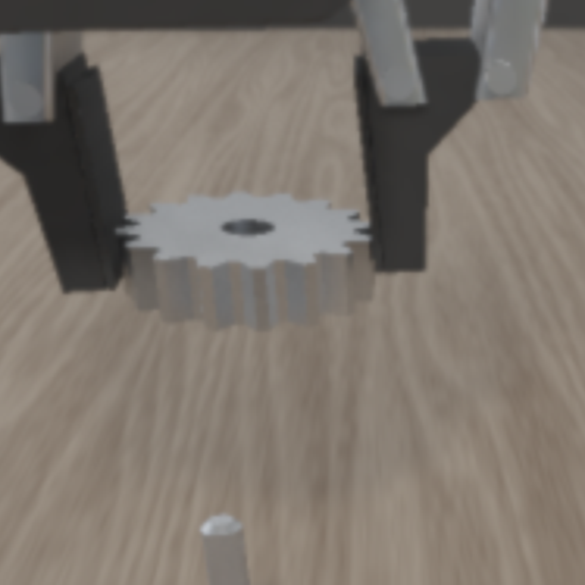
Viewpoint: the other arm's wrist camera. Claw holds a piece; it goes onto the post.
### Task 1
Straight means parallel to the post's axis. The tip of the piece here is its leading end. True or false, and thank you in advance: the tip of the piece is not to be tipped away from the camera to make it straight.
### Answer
True
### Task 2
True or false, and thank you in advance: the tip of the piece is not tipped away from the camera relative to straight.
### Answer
False
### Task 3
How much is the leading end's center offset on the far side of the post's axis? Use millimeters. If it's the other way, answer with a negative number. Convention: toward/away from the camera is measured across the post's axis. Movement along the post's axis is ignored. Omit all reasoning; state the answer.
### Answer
1.3
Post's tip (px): (220, 519)
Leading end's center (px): (253, 288)
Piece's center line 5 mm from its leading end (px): (250, 257)
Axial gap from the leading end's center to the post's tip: 39.4 mm
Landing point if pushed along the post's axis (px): (279, 511)
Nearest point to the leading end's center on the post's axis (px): (189, 293)
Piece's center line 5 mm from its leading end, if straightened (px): (249, 257)
